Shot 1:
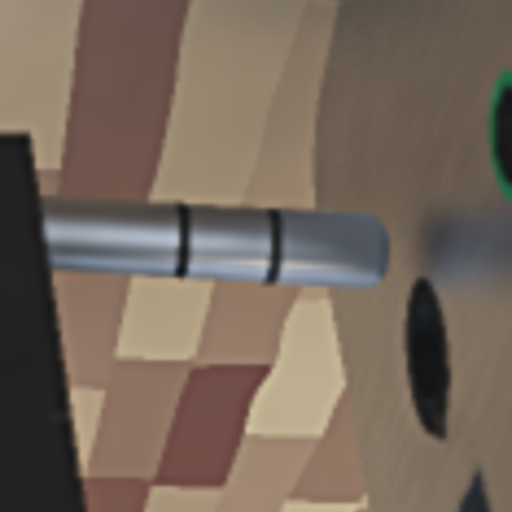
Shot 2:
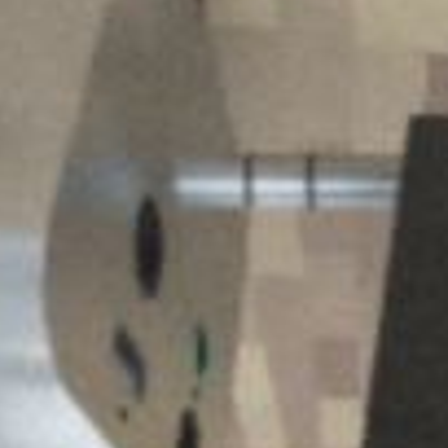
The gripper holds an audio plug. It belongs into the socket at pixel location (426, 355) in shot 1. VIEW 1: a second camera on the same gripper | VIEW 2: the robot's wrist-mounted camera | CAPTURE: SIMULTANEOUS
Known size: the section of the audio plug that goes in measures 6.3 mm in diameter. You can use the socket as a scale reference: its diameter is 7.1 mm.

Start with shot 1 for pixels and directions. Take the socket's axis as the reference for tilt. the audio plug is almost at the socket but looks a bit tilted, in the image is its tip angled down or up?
its tip is angled down.
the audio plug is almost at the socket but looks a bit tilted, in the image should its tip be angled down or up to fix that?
its tip should be angled up.
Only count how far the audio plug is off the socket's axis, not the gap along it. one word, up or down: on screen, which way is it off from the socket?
up
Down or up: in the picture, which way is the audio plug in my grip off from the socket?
up
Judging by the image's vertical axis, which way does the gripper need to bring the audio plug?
Down
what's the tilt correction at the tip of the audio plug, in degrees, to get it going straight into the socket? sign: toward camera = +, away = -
+3°
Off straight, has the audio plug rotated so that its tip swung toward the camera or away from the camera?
Away from the camera
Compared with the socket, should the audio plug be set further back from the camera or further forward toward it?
Further forward
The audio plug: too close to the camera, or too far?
Too far
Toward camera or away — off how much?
5.3 mm away from the camera.
